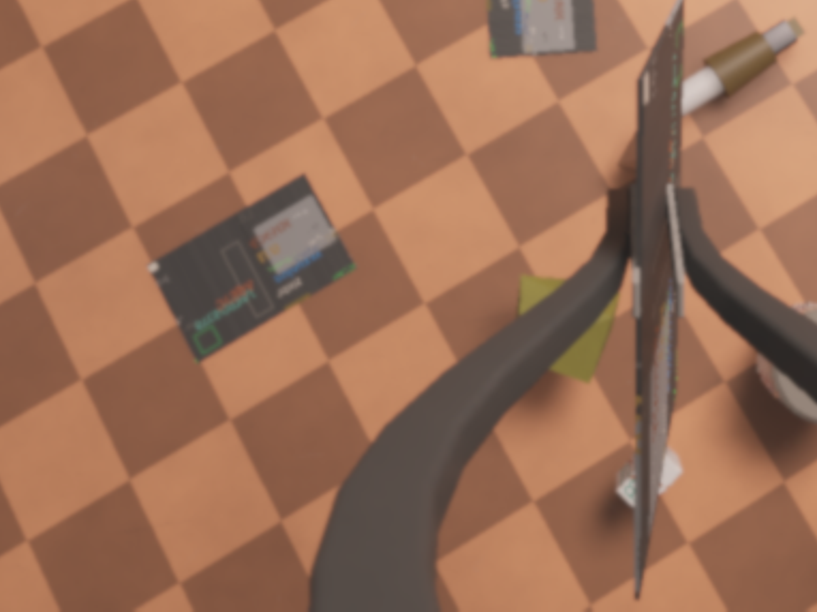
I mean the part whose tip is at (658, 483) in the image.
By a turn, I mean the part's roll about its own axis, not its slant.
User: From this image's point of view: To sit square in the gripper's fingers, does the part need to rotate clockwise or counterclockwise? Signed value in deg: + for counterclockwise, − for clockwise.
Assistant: 9.2

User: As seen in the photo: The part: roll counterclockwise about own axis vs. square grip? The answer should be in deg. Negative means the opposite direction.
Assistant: -9.2

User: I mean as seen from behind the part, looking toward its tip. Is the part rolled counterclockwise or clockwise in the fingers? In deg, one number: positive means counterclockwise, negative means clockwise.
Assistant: -9.2
